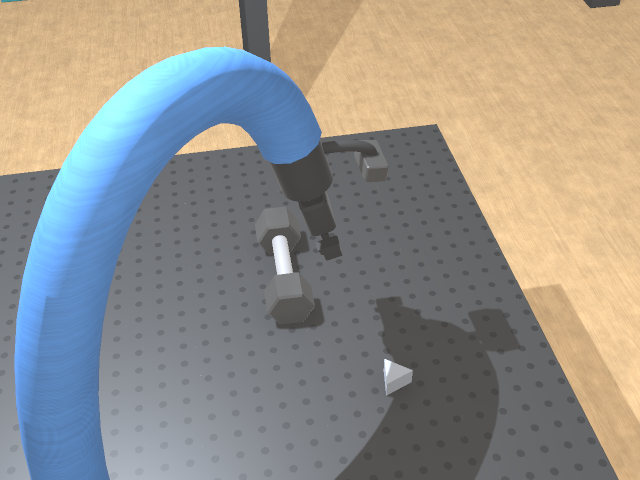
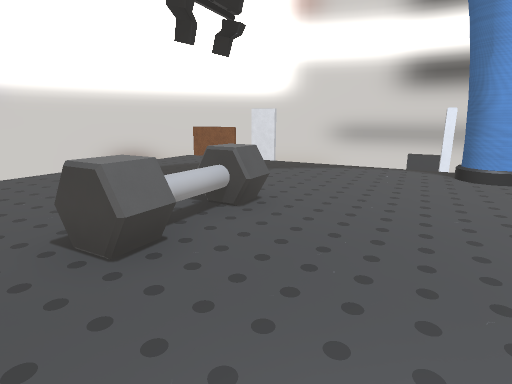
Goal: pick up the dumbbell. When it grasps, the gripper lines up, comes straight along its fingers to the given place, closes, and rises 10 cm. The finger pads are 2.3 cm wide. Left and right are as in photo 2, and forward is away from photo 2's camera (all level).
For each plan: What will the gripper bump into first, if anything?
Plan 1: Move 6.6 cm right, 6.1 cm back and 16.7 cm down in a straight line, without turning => The dumbbell
